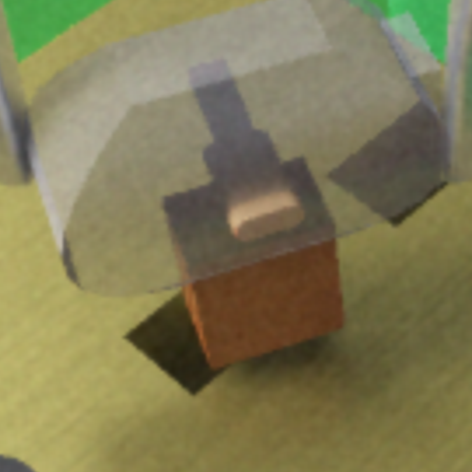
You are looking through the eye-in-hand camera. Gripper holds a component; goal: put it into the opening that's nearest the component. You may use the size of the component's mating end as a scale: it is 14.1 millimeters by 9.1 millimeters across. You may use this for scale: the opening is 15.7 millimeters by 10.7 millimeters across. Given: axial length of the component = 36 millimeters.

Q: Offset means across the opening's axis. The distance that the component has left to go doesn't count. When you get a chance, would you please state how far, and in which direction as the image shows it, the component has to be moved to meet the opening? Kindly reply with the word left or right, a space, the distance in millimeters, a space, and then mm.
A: left 5.3 mm
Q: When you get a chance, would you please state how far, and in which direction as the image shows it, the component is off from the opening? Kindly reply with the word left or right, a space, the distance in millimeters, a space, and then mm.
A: right 5.3 mm
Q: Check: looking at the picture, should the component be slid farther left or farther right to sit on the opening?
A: Farther left
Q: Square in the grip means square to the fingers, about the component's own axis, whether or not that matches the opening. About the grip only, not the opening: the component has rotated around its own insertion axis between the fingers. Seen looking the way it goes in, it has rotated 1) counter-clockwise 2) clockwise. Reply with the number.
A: 1
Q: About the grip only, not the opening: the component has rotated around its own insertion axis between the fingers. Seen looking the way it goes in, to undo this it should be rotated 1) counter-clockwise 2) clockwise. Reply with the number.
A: 2
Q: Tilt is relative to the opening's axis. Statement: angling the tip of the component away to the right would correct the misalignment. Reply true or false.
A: false
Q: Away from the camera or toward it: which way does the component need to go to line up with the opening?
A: away
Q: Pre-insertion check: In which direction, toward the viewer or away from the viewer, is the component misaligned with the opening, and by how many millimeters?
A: Toward the viewer, 2.3 mm
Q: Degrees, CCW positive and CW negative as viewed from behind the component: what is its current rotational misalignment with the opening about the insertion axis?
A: -26°
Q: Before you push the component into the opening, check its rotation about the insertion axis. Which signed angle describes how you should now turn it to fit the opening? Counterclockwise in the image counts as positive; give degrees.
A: +26°
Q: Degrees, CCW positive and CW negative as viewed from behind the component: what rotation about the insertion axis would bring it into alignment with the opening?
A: 26°
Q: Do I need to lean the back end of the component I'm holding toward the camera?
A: Yes.
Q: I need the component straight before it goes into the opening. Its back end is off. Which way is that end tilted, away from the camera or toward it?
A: Away from the camera.
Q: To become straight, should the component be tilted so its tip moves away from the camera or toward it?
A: It should be tilted so its tip moves away from the camera.
